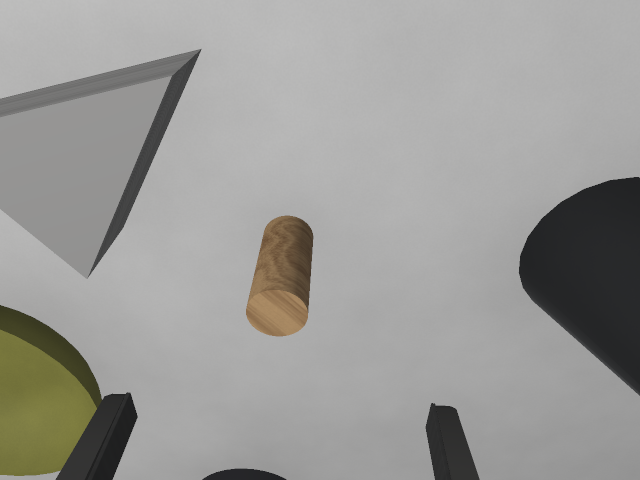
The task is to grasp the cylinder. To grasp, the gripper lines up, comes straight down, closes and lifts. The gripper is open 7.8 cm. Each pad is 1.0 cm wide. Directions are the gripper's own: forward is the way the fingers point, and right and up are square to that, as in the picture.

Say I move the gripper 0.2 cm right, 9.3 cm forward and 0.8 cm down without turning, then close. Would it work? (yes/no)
yes
